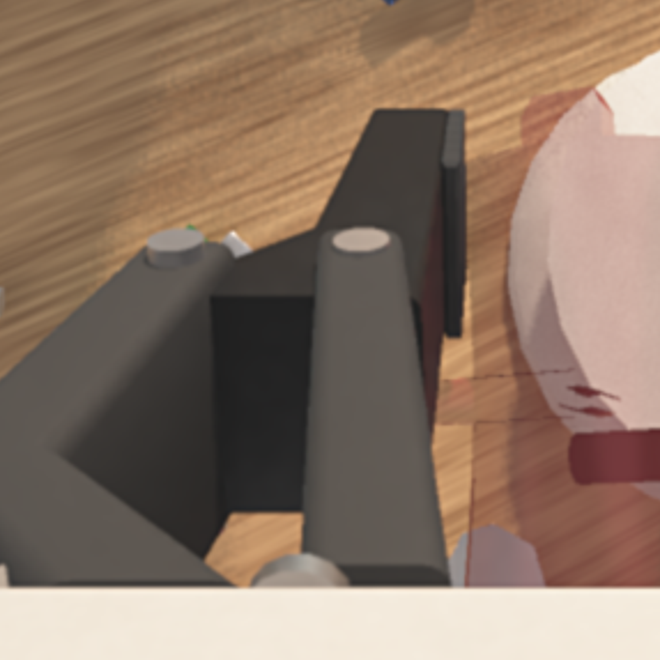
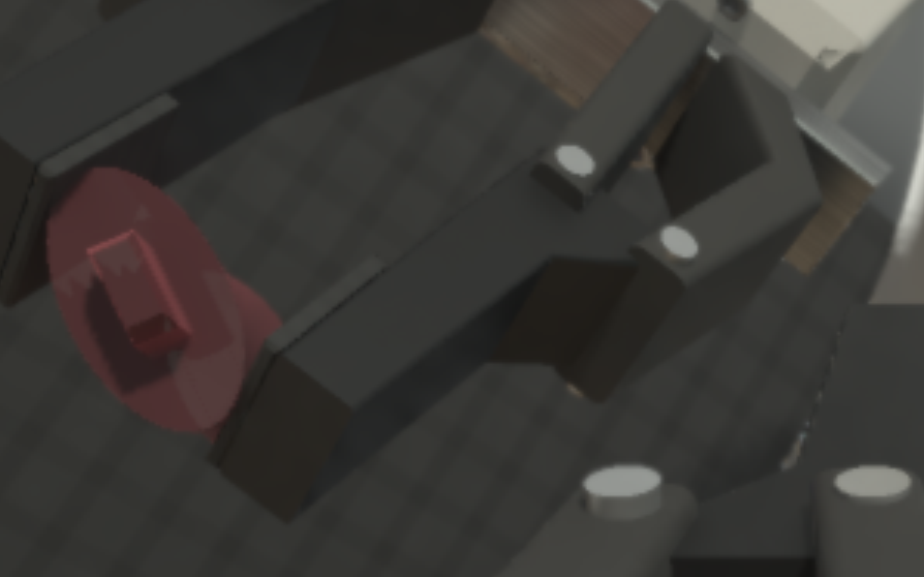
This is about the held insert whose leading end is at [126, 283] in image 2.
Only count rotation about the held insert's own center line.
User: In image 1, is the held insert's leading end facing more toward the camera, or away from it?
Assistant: Away
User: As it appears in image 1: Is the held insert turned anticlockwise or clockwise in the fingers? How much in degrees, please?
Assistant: 25° anticlockwise
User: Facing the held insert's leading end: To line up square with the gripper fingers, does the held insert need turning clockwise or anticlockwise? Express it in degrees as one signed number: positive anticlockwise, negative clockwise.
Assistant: 25
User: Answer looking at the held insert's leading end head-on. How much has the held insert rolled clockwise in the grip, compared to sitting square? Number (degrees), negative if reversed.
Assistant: 25
